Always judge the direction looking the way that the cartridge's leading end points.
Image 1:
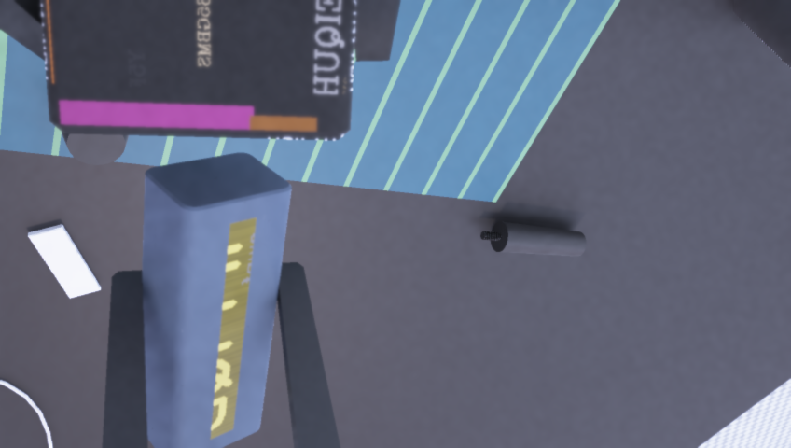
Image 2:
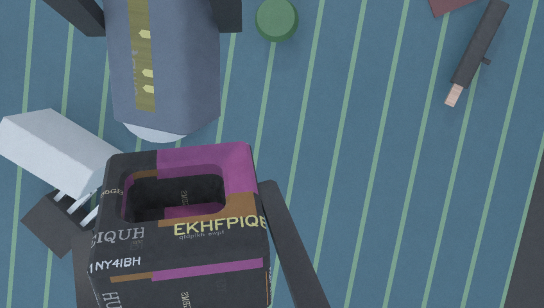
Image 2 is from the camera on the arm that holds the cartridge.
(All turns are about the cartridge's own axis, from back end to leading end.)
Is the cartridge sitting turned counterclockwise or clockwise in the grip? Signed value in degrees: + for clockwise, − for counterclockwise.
26

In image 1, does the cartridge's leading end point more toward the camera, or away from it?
Toward
